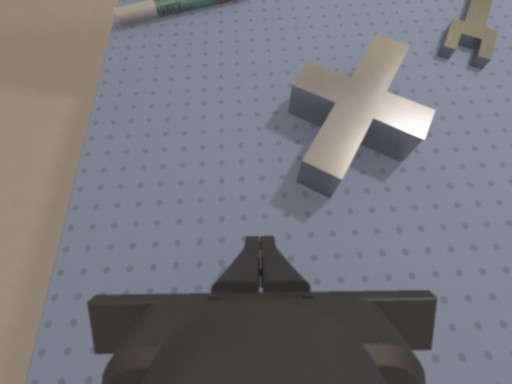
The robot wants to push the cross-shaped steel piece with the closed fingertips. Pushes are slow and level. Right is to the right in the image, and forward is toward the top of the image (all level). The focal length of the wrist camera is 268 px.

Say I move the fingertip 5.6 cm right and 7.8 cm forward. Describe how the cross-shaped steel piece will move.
It slides along with almost no turn.

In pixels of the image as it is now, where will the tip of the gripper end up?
[335, 142]

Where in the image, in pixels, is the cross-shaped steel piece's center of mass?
[354, 111]

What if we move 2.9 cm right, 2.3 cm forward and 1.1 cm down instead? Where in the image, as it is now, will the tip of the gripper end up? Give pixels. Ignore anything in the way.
[301, 219]

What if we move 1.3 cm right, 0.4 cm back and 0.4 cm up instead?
[282, 255]

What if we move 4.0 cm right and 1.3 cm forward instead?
[322, 229]

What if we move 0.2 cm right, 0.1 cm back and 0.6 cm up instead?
[263, 249]

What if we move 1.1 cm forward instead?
[259, 233]

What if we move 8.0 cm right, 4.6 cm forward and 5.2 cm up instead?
[416, 137]

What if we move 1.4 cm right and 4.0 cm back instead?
[284, 321]
